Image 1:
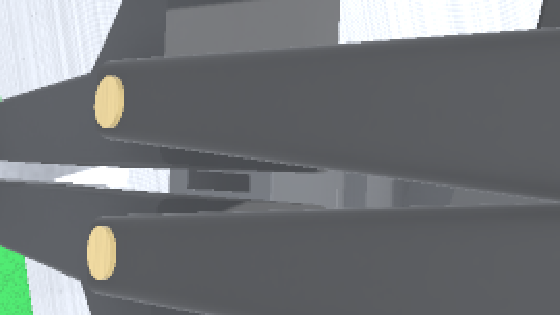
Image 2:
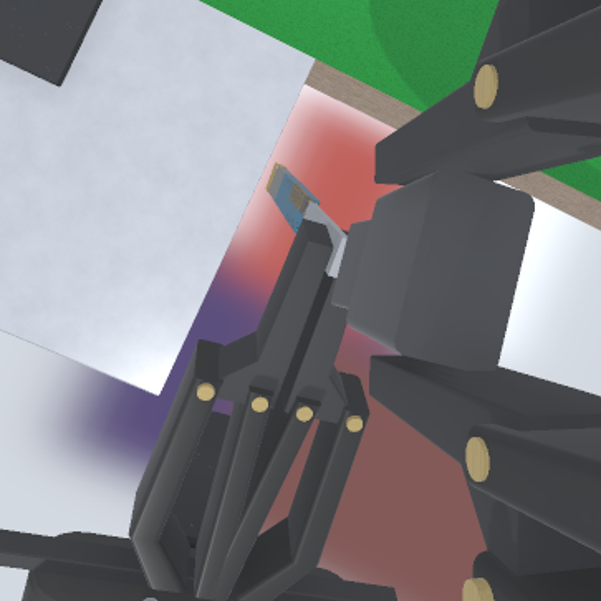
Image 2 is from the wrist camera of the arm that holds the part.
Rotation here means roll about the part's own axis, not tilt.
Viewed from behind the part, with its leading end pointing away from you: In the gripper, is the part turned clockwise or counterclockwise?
Clockwise
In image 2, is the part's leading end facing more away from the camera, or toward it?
Away
